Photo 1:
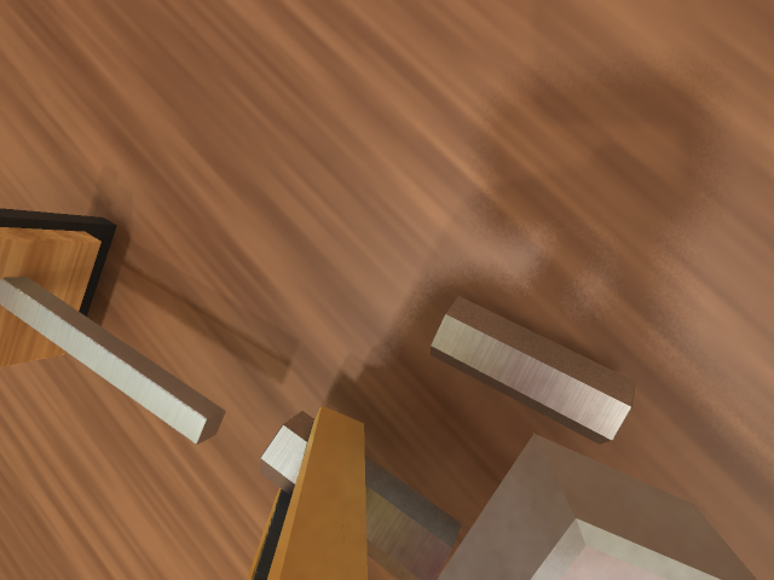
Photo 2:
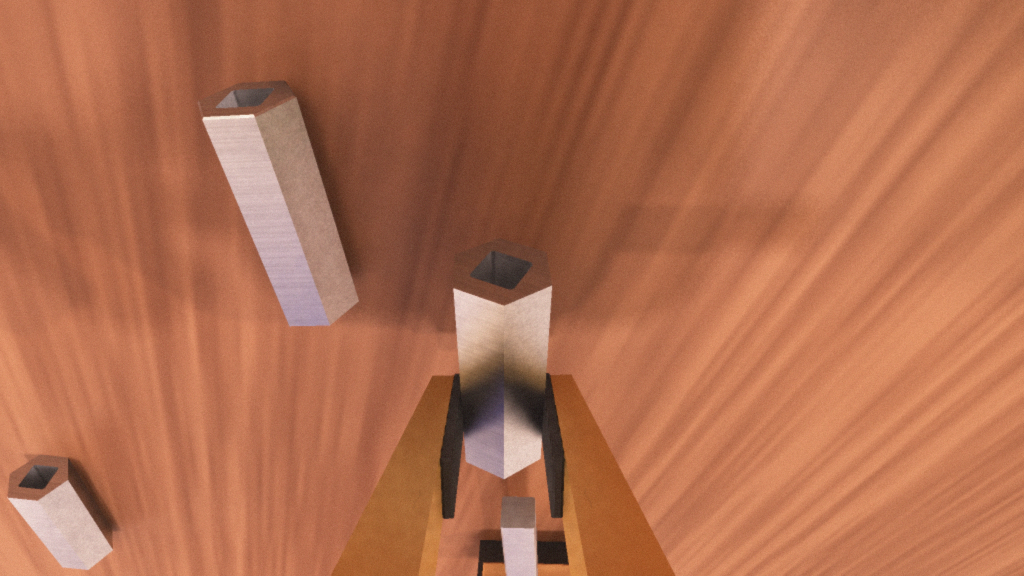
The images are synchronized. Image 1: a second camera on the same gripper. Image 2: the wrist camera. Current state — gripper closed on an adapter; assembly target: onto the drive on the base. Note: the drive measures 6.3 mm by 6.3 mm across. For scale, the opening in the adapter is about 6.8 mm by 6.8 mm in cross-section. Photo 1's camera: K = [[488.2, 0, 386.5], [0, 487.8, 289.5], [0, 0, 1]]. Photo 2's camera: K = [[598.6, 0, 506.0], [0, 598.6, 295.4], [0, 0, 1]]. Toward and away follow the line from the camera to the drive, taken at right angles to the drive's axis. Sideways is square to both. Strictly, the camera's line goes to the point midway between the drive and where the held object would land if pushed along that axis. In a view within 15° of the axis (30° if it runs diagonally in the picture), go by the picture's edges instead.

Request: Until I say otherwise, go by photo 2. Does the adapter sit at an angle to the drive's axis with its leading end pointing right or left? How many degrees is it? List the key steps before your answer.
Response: Leading end at (502, 443)
30 mm back along its center line: (501, 321)
If it were straight, that would be at (491, 321)
The difference has a component of 10.7 px right
At about 6.74 px/mm, that's 10.7 / 6.74 = 1.6 mm
Its back end leans asin(1.6 / 30) = 3° that way, so its leading end points left
Answer: 3° left
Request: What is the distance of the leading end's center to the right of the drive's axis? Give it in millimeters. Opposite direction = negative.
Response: -1.8
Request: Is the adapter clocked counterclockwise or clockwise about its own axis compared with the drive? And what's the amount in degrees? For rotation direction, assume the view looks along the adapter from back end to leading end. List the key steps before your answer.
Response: Across its leading end, its midline runs from (468, 428) to (538, 458)
Matched to the drive, that would run from (463, 441) to (541, 444)
So it's rolled about 24° clockwise
Answer: 24° clockwise
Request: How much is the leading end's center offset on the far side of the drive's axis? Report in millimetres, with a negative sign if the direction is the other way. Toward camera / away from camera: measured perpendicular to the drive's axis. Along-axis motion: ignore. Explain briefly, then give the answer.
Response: Photo 2: leading end at (502, 443), drive at (518, 512)
Photo 1: leading end at (281, 440), drive at (211, 427)
Let g be the gap along the axis, d the offset away from photo 2's camera, and s the offset to the right in photo 2
s ≈ -1.8 mm
In photo 2 it looks 11.9 mm out along the axis: 0.5 g + 0.87 d + 0.01 s = 11.9
In photo 1 it looks 13.4 mm out along the axis: 0.92 g + 0.29 d + 0.27 s = 13.4
Solving: g = 13.2 mm, d = 6.1 mm
Answer: 6.1
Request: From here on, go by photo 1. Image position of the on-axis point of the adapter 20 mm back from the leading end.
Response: (357, 497)
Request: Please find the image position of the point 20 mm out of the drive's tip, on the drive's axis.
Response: (288, 480)
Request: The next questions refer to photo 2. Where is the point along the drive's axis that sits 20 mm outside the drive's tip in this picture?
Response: (513, 448)
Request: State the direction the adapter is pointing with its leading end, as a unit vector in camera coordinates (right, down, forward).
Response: [0.00, 0.76, 0.65]
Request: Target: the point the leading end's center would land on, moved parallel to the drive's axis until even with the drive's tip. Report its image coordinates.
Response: (506, 483)
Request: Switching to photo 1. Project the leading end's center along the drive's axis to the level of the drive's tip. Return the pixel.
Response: (233, 408)
